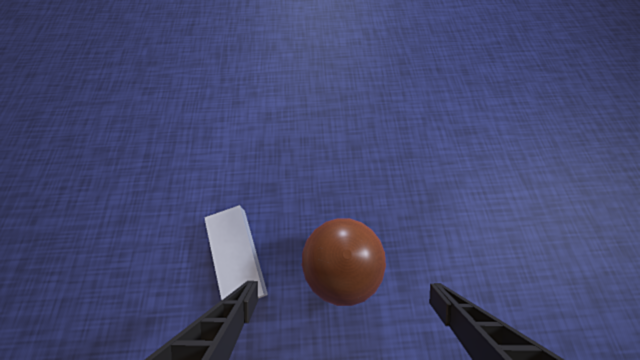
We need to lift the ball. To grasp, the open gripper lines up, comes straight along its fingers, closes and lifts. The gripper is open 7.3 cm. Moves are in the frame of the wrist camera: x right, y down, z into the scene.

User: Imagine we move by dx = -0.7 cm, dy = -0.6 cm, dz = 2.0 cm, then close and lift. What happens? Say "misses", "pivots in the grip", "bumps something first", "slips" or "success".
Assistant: success
